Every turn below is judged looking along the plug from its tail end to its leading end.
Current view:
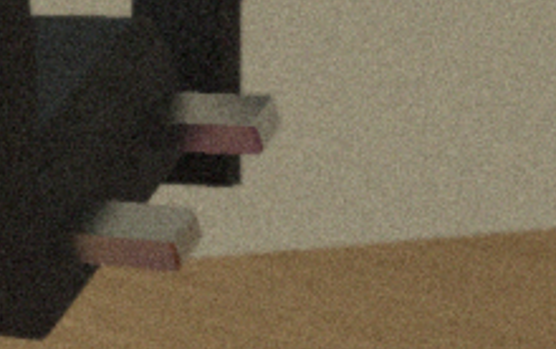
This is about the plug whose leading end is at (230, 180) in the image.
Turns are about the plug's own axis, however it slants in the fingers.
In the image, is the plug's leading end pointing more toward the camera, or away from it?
toward
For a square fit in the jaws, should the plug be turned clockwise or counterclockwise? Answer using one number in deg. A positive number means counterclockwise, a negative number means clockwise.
29.5
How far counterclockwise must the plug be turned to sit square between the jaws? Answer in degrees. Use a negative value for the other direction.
29.5
